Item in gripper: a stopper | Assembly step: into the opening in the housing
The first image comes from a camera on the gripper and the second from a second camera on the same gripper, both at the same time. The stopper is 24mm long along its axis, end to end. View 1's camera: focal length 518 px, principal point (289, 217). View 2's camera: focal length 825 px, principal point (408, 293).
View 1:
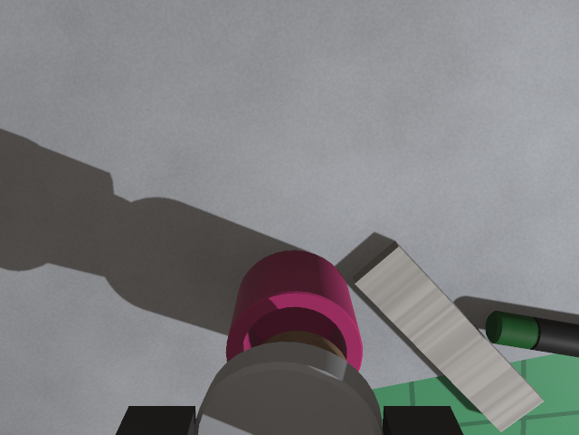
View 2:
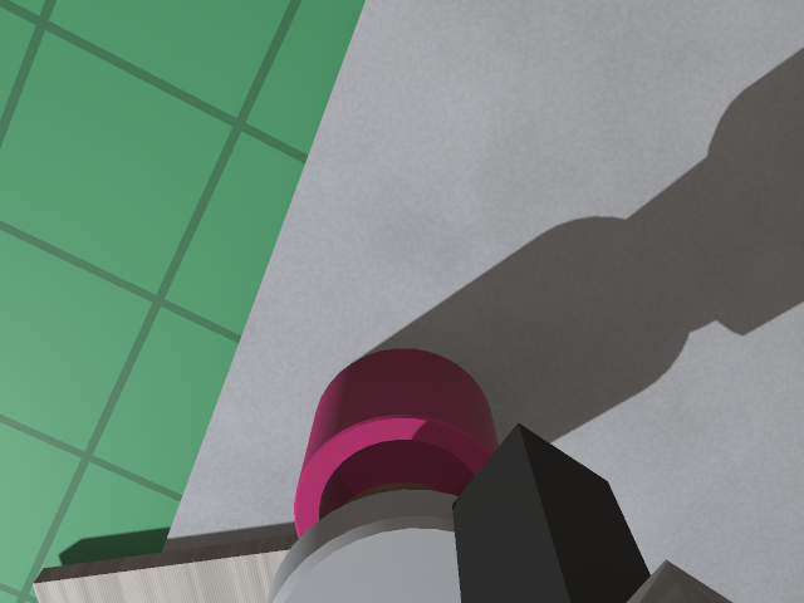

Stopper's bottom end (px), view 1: (299, 376)
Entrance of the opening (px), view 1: (294, 354)
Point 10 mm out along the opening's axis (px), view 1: (294, 378)
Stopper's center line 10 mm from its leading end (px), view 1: (295, 403)
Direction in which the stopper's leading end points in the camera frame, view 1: [0.12, -0.27, 0.95]
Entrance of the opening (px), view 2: (402, 515)
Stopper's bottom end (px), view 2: (399, 557)
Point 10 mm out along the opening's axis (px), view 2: (402, 552)
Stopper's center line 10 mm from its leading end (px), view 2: (404, 595)
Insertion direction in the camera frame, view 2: [0.00, -0.29, 0.96]
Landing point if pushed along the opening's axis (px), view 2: (399, 521)
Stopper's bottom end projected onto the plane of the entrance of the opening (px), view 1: (299, 354)
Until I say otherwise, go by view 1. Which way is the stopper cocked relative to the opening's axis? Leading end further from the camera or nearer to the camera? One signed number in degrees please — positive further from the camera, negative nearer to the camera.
1
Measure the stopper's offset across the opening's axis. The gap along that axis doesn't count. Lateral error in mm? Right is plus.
1.2 mm
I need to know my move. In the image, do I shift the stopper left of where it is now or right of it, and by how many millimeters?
Left of it, 1.2 mm
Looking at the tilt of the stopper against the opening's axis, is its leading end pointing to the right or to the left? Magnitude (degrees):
7° right
